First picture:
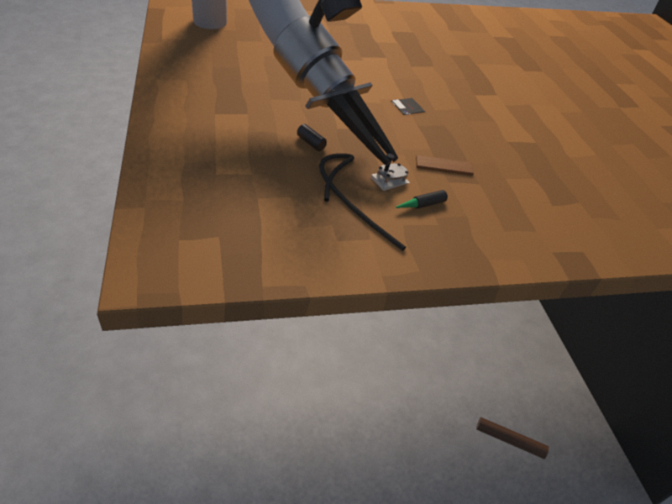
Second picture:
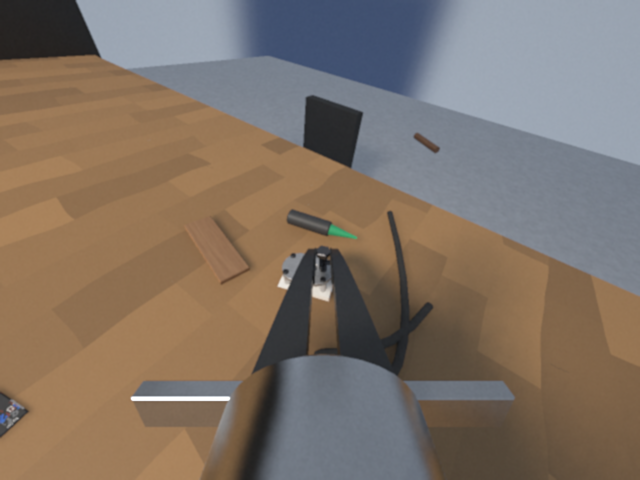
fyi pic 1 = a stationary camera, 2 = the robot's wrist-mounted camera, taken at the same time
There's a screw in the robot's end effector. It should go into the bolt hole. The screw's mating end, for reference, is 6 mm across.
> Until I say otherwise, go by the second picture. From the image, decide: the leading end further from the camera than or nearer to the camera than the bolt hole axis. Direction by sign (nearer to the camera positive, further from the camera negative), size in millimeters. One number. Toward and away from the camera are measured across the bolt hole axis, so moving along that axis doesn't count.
3.8

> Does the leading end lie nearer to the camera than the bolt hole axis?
Yes
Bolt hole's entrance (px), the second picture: (313, 267)
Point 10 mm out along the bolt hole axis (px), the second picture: (313, 258)
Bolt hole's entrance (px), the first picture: (391, 171)
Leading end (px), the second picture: (323, 269)
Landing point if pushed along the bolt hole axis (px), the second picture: (323, 271)
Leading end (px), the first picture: (385, 170)
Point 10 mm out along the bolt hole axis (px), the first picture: (393, 164)
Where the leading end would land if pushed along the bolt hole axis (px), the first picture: (385, 171)
